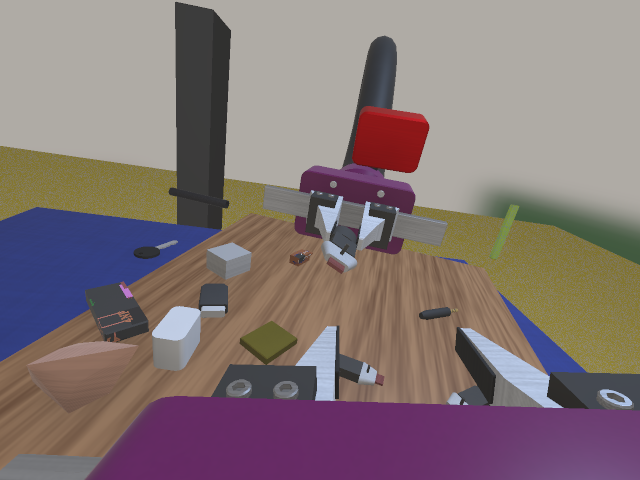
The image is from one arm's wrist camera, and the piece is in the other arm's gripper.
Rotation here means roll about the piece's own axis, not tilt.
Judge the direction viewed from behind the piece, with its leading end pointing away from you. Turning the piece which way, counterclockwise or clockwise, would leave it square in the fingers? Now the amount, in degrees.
Clockwise, 23°

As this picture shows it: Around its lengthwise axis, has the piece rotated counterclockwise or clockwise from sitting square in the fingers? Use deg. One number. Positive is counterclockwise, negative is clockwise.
-23

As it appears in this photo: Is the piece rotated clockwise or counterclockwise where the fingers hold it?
Clockwise

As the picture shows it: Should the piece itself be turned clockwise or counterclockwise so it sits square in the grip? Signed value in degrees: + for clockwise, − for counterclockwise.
-23
